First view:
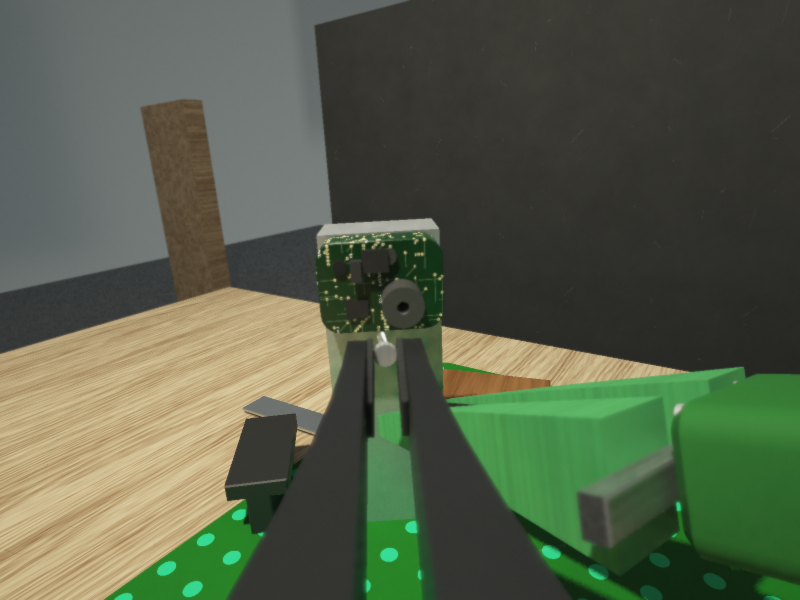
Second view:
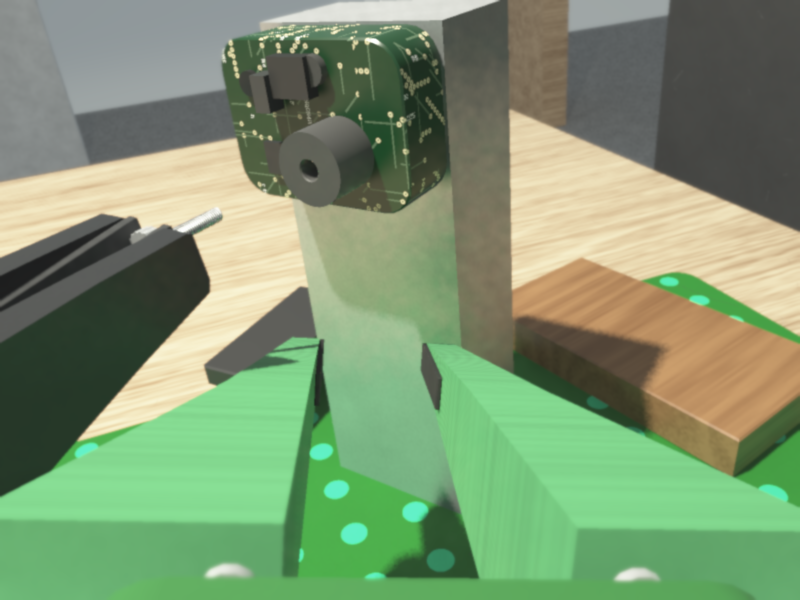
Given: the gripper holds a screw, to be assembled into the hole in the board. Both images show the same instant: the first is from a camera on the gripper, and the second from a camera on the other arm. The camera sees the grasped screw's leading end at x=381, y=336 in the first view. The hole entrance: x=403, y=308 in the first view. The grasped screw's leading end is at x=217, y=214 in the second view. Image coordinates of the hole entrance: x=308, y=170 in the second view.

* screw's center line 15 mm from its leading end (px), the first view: x=384, y=351
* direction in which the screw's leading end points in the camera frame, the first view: [-0.09, -0.25, 0.96]
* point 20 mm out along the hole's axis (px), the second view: x=240, y=206
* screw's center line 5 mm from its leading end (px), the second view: x=199, y=223
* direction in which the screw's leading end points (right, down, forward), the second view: [0.48, -0.44, 0.76]
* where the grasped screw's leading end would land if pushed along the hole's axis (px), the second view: x=280, y=182
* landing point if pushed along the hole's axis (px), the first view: x=381, y=318

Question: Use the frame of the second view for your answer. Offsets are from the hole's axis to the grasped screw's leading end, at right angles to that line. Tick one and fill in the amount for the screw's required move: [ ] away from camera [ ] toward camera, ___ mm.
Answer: Toward camera, 9.1 mm

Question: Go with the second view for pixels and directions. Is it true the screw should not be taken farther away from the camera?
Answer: Yes

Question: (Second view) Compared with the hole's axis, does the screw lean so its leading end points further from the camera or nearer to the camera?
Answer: further

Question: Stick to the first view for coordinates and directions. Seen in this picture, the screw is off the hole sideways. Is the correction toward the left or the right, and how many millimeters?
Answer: Toward the right, 8.6 mm

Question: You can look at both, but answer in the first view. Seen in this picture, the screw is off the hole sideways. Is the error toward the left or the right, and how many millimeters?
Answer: Toward the left, 8.6 mm

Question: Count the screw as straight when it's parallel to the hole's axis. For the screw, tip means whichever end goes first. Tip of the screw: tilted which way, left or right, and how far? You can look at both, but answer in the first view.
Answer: 3.7° to the left
